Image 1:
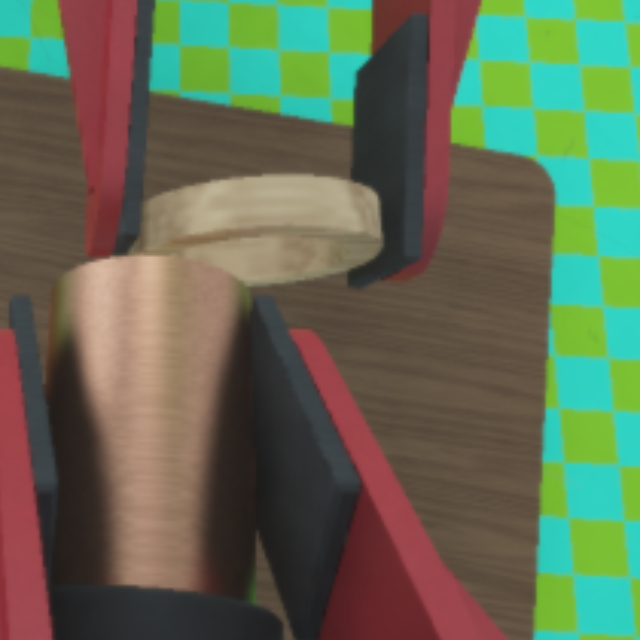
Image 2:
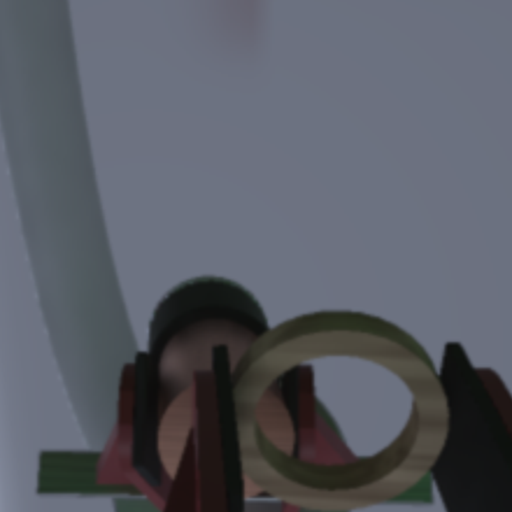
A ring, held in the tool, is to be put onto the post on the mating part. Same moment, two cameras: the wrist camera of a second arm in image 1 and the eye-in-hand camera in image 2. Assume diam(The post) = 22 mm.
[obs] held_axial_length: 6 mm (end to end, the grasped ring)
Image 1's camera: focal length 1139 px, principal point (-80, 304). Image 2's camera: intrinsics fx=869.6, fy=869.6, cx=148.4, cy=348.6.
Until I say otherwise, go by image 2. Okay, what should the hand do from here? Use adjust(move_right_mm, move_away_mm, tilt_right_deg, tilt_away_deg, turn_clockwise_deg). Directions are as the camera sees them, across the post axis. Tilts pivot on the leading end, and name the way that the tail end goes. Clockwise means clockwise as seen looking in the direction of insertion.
adjust(-17.2, 6.1, 9, -10, 0)
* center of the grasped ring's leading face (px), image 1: (252, 260)
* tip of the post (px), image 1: (148, 299)
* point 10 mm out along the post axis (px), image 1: (150, 221)
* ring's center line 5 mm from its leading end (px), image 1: (249, 221)
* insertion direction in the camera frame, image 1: [-0.10, 0.91, -0.40]
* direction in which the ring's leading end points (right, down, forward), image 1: [0.01, 0.98, -0.21]
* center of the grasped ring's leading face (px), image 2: (332, 402)
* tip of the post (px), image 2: (225, 440)
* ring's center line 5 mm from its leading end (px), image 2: (334, 421)
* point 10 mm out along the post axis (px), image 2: (230, 467)
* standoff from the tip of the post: 12 mm
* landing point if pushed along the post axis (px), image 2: (318, 375)
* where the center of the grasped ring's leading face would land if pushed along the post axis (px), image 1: (254, 347)
